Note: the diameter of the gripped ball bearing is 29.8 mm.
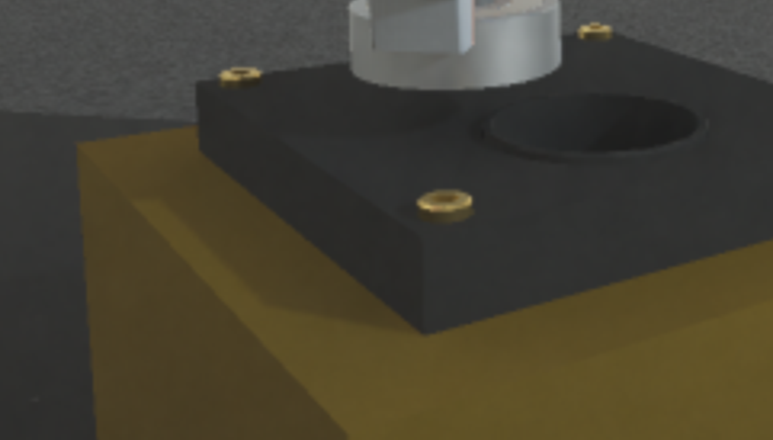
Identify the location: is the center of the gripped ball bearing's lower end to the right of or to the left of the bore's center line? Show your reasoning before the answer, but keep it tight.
Leading end at (457, 63), bore at (596, 120)
Gap along the axis ≈ 7.6 mm
Pushed straight in, it lands at (458, 114)
Its miss has a component of 138.0 px to the left
Scale that way ≈ 6.92 px/mm
Offset = 138.0 / 6.92 = 19.9 mm
Final answer: left
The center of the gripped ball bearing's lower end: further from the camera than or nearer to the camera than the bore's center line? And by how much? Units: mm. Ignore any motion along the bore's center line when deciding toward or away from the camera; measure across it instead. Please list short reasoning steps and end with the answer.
Leading end at (457, 63), bore at (596, 120)
Gap along the axis ≈ 7.6 mm
Pushed straight in, it lands at (458, 114)
Its miss has a component of 8.8 px further from the camera
Scale that way ≈ 1.88 px/mm
Offset = 8.8 / 1.88 = 4.7 mm
Final answer: 4.7 mm further
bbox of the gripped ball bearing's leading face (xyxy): [351, 41, 559, 89]
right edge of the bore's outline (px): (699, 118)
